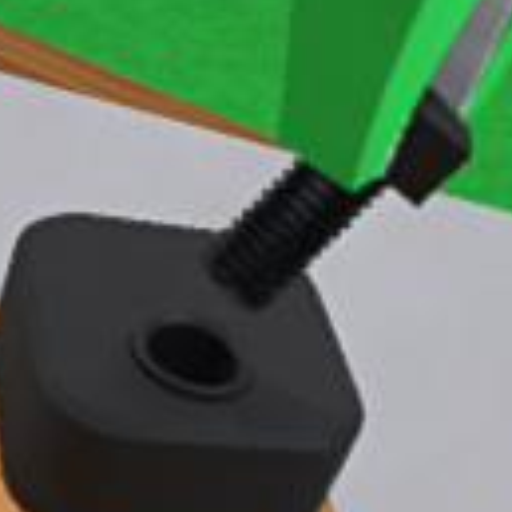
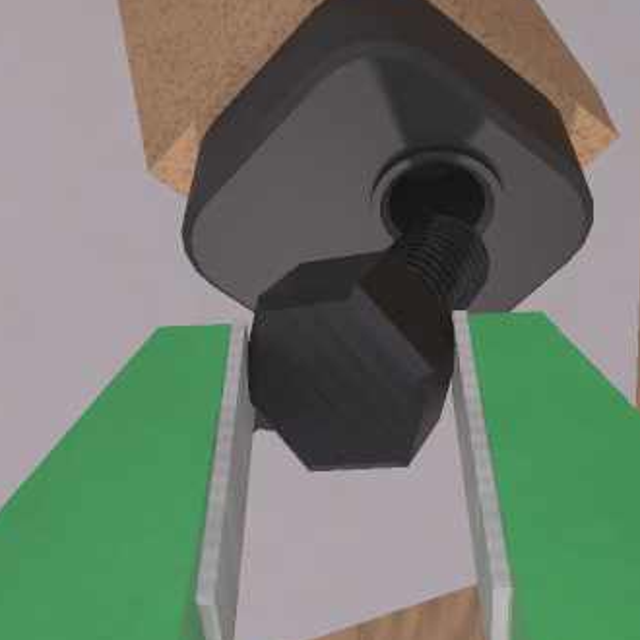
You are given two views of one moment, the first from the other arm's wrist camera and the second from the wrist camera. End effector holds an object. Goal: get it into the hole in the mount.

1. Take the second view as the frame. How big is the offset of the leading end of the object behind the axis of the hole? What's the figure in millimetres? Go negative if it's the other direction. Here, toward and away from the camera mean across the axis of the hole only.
-1.1

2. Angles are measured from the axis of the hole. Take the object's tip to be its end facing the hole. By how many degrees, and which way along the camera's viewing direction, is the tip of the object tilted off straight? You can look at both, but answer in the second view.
19° away from the camera

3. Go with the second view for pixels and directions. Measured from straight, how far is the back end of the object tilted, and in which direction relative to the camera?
19°, toward the camera

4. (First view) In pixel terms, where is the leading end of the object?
[230, 282]

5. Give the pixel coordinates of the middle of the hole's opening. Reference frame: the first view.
[195, 348]

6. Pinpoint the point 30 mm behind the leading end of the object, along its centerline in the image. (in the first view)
[389, 128]

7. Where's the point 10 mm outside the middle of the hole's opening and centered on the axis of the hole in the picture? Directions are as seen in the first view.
[217, 294]

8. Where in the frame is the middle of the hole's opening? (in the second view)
[437, 208]

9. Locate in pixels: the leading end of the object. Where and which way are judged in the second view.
[445, 258]

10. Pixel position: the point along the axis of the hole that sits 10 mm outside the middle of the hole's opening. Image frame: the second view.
[443, 251]

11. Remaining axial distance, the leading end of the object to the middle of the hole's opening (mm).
12.9 mm

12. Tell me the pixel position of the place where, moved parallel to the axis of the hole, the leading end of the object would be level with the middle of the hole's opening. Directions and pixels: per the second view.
[437, 201]

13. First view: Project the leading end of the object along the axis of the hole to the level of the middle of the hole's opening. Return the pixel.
[201, 352]

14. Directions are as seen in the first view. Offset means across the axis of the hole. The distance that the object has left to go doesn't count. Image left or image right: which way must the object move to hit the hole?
Image left
